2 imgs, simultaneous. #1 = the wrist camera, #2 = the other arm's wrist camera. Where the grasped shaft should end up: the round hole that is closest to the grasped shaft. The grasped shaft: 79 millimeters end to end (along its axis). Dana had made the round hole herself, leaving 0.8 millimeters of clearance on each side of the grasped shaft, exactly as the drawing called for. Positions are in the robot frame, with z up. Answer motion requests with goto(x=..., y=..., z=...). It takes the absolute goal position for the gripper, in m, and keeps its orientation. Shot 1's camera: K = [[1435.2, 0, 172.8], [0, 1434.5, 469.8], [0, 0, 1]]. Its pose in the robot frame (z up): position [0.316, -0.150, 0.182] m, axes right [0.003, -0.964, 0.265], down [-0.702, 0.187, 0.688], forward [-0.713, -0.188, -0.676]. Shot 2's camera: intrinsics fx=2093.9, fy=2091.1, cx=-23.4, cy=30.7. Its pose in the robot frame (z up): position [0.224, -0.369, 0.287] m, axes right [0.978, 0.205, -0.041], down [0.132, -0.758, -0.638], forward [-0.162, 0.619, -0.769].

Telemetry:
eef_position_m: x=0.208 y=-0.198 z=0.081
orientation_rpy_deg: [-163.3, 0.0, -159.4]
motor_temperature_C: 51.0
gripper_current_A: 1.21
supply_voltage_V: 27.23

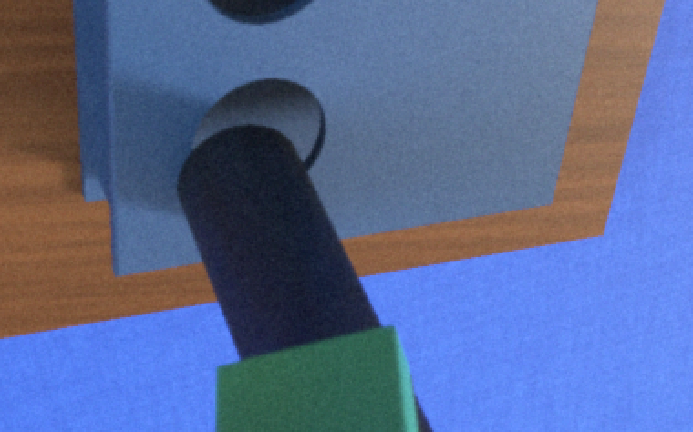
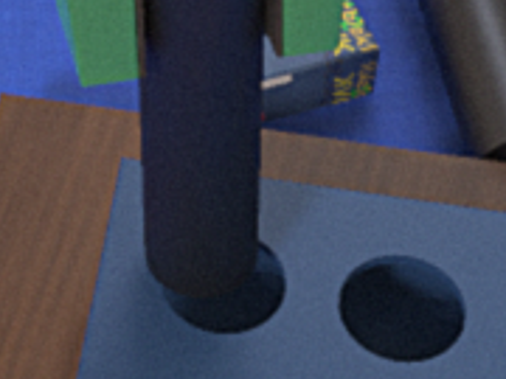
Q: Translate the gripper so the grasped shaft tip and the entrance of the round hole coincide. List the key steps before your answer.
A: Now at x=0.208 y=-0.198 z=0.081
Move by x=0.004 y=-0.003 z=-0.002
x: 0.208 + 0.004 = 0.212
y: -0.198 - 0.003 = -0.201
z: 0.081 - 0.002 = 0.079
So: goto(x=0.212, y=-0.201, z=0.079)
